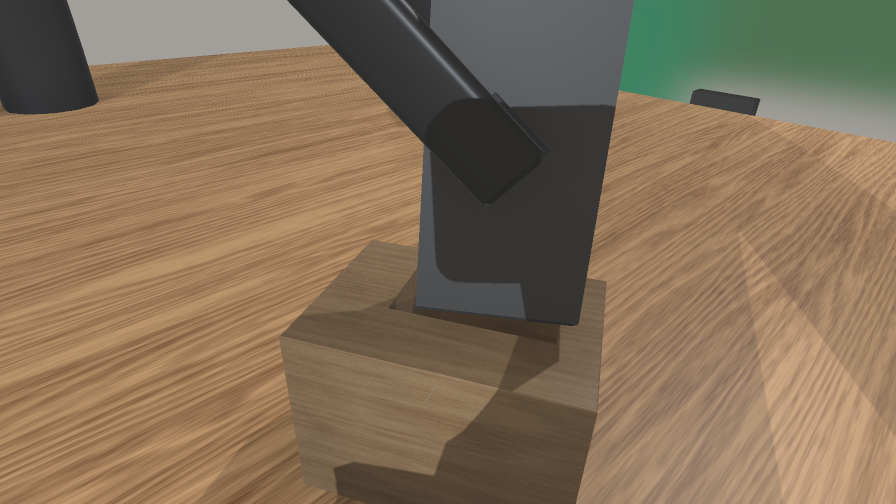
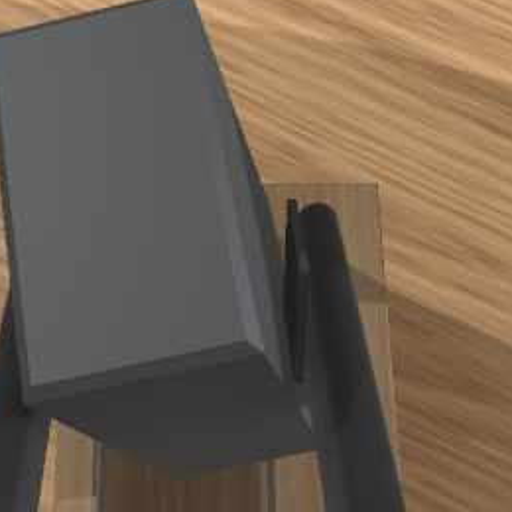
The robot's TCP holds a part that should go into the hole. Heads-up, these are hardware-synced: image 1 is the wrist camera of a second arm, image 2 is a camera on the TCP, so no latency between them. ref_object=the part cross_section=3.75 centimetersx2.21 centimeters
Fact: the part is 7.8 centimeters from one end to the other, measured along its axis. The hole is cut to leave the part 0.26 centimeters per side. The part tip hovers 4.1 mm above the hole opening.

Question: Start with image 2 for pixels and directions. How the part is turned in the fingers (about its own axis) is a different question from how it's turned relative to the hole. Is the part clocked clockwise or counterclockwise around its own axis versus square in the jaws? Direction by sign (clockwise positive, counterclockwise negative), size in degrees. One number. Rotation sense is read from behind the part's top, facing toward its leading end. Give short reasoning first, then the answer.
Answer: Across its leading end, its midline runs from (164, 351) to (288, 324)
Square in the fingers, that would run from (163, 340) to (290, 336)
So it's rolled about 10° counterclockwise
=> -10
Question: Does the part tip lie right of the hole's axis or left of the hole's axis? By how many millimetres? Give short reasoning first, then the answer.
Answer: Leading end at (226, 338), hole at (183, 377)
Gap along the axis ≈ 4.1 mm
Pushed straight in, it lands at (225, 344)
Its miss has a component of 42.0 px right
Scale that way ≈ 6.4 px/mm
Offset = 42.0 / 6.4 = 6.6 mm
=> 6.6 mm right
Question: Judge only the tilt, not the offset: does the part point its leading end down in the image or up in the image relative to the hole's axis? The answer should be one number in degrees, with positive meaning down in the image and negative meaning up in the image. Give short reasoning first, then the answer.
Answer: Leading end at (226, 338)
50 mm back along its center line: (165, 254)
If it were straight, that would be at (240, 247)
The difference has a component of 5.5 px down in the image
At about 8.42 px/mm, that's 5.5 / 8.42 = 0.7 mm
Its top leans asin(0.7 / 50) = 1° that way, so its leading end points up in the image
=> -1
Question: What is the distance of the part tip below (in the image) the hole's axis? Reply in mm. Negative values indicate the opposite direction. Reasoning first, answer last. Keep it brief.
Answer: Leading end at (226, 338), hole at (183, 377)
Gap along the axis ≈ 4.1 mm
Pushed straight in, it lands at (225, 344)
Its miss has a component of 33.9 px up in the image
Scale that way ≈ 6.52 px/mm
Offset = 33.9 / 6.52 = 5.2 mm
=> -5.2
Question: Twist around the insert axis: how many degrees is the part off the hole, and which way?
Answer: 10°, counterclockwise
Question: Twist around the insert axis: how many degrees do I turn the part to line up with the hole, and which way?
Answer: 10°, clockwise
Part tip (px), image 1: (496, 300)
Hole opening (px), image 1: (481, 295)
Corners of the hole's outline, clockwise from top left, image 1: (423, 258), (567, 284), (556, 344), (388, 308)
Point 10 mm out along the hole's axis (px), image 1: (484, 263)
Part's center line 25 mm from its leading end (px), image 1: (507, 203)
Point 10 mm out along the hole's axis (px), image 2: (183, 365)
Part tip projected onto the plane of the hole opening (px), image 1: (495, 313)
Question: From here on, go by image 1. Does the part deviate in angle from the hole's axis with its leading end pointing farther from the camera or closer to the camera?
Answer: Closer
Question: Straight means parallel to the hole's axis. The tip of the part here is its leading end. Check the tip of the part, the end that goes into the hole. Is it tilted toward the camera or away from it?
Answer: Toward the camera
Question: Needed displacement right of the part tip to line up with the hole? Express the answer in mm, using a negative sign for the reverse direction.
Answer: -3.9
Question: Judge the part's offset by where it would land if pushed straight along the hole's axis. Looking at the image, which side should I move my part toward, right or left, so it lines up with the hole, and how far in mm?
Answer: Left, 3.9 mm
